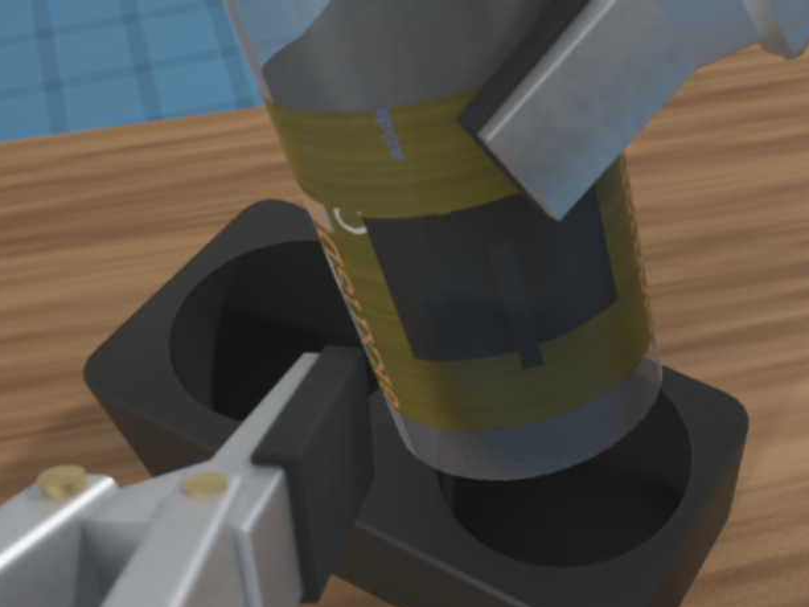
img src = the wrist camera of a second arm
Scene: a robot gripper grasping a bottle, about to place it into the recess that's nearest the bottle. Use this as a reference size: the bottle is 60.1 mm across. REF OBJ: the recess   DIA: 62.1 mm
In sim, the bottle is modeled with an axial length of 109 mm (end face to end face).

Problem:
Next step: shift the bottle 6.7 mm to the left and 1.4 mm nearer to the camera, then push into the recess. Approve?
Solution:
No. That move goes the wrong way. Swing the bottle's top 9.2 degrees to the right and 17.6 degrees nearer to the camera, pivoting on its leading end. Move the bottle 6.7 mm to the right and 1.4 mm nearer to the camera. Then slide it straight in.
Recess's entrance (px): (564, 453)
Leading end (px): (531, 396)
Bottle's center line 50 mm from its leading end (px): (471, 188)
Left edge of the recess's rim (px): (436, 462)
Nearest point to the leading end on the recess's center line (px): (562, 399)
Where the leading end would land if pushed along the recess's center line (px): (536, 450)
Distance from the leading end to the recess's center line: 6.9 mm
